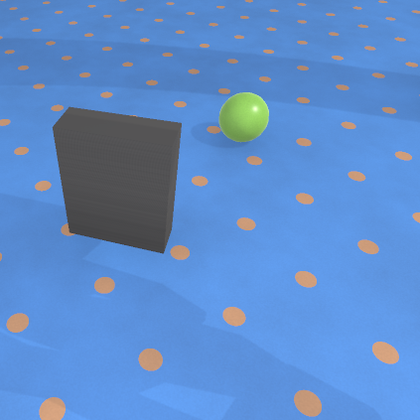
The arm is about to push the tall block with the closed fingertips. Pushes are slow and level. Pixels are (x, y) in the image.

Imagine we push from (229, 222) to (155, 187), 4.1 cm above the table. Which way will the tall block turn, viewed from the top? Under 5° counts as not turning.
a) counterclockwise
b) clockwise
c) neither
c

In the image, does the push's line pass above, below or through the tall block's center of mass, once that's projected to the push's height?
Through it

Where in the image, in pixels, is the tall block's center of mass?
(119, 184)
